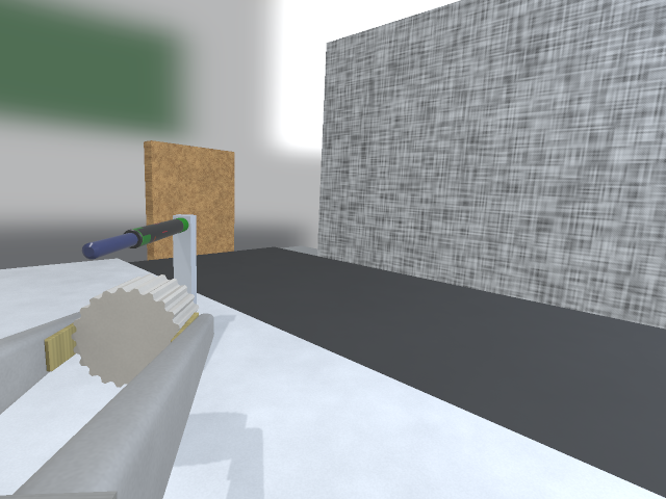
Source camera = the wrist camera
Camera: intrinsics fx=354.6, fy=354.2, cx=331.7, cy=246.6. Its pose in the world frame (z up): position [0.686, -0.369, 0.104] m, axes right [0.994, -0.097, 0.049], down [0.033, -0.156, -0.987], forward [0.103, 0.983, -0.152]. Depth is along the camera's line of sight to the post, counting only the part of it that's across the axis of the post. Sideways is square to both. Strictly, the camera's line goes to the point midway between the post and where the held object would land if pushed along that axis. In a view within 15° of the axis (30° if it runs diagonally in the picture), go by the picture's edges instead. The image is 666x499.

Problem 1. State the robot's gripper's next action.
Swing the held part's tail end 2 deg toward the bottom of the picture, pivoting on its leading end. Shift the held part 34 mm toward the top of the picture and 8 mm away from the viewer. Then push it straight on.
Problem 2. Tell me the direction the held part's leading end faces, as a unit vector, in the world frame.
[0.00, 1.00, -0.04]
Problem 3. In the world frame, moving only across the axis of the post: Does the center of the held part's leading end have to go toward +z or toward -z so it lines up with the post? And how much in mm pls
25 mm +z
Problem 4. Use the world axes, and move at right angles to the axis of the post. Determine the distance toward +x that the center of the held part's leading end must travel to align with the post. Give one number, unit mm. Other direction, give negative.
-24
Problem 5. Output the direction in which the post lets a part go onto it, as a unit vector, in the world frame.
[0.00, 1.00, 0.00]
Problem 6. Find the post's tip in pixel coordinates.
x=88, y=251
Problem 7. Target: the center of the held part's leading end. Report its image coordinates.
x=155, y=316
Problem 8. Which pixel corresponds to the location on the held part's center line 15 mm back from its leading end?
x=139, y=329
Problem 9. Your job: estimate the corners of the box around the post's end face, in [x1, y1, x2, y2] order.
[83, 246, 94, 256]
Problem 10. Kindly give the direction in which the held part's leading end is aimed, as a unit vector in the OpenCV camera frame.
[-0.10, -0.11, 0.99]
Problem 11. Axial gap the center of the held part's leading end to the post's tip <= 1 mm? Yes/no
Yes
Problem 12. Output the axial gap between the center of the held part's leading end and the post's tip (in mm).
1
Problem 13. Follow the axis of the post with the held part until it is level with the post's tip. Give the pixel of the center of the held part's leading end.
x=156, y=315
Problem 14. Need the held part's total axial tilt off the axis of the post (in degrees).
3
